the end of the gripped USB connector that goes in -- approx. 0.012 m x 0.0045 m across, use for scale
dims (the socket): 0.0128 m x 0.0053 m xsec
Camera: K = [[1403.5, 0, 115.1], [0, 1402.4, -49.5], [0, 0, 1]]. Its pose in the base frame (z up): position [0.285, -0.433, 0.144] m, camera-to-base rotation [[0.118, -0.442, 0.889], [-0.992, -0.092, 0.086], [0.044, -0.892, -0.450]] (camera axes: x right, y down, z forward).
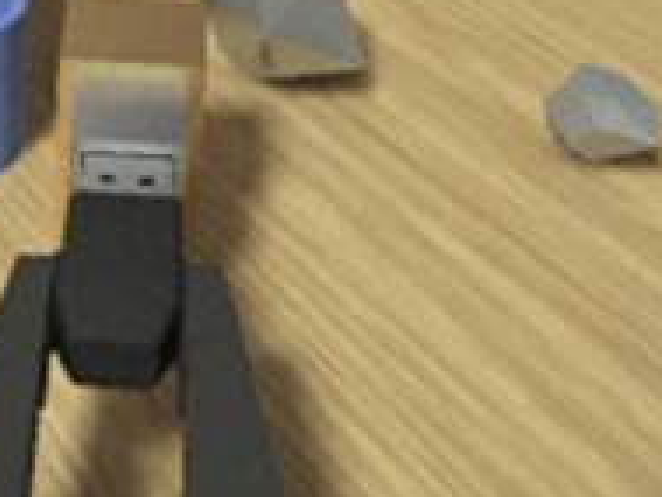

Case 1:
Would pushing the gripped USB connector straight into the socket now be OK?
Yes. It's lined up and straight, so slide it straight in.

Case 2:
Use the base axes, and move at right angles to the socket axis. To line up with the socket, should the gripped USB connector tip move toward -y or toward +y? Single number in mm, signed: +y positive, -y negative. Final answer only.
0.0

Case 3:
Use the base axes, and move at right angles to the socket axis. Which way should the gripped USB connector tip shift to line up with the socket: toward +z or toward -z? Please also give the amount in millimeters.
0.0 mm

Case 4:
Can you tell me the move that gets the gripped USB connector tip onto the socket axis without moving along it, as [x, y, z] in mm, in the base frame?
[0.0, 0.0, 0.0]

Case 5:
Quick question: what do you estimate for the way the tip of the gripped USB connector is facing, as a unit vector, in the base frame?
[1.00, 0.07, 0.00]

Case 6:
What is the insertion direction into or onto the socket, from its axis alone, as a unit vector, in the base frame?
[1.00, 0.08, 0.00]

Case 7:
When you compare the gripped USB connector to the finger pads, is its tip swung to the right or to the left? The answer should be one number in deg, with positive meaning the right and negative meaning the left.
0.6
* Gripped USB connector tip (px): (127, 168)
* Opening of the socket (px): (127, 167)
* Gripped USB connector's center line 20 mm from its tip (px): (120, 262)
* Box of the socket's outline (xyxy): [80, 149, 174, 186]
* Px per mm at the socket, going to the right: 7.3
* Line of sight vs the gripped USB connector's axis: 35.6°
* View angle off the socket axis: 35.5°
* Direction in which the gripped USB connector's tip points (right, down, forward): [0.05, -0.45, 0.89]

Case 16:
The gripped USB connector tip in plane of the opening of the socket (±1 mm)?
Yes
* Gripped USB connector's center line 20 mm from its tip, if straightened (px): (121, 262)
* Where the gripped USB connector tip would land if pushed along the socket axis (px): (127, 167)
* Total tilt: 0.5°
